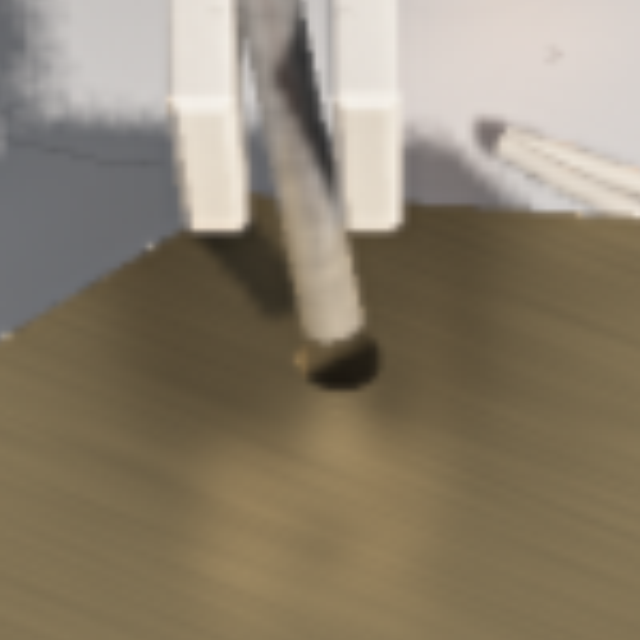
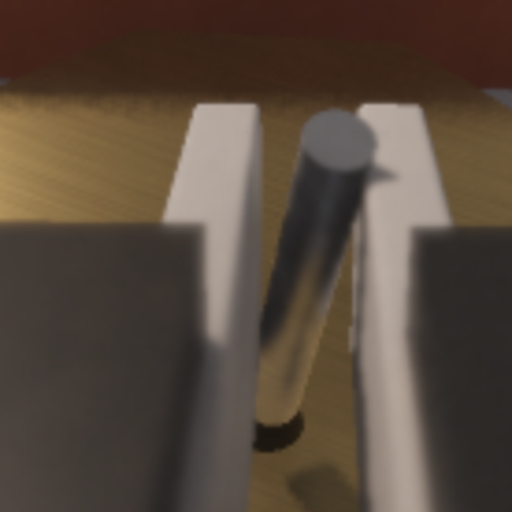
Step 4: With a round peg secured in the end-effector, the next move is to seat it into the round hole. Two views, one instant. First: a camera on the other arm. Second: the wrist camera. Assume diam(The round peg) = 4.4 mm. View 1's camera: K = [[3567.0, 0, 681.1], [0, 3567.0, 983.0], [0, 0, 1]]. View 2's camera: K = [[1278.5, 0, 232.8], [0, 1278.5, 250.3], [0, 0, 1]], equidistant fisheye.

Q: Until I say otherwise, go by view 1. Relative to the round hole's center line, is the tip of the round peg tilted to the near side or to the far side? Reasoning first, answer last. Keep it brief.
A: Tip at (332, 324)
20 mm back along its center line: (285, 80)
If it were straight, that would be at (324, 125)
The difference has a component of 55.6 px to the far side
At about 10.32 px/mm, that's 55.6 / 10.32 = 5.4 mm
Its top leans asin(5.4 / 20) = 16° that way, so its tip points to the near side
Answer: Near side
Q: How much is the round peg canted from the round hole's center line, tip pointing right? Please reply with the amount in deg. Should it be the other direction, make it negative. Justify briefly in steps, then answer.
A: Tip at (332, 324)
20 mm back along its center line: (285, 80)
If it were straight, that would be at (324, 125)
The difference has a component of 37.4 px left
At about 14.45 px/mm, that's 37.4 / 14.45 = 2.6 mm
Its top leans asin(2.6 / 20) = 7° that way, so its tip points right
Answer: +7
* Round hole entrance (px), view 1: (340, 359)
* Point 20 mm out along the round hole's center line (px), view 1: (332, 165)
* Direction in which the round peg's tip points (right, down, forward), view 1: [0.10, 0.73, 0.68]
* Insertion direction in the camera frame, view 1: [-0.05, 0.53, 0.85]
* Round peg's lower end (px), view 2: (271, 400)
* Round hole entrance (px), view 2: (266, 423)
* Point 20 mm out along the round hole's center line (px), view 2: (263, 233)
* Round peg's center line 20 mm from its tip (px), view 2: (308, 262)
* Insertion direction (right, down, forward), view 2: [0.03, 0.76, 0.65]
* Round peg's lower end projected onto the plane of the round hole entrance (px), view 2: (271, 427)
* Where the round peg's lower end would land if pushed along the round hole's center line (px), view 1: (333, 355)
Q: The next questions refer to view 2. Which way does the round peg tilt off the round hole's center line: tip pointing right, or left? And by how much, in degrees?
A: 7° left
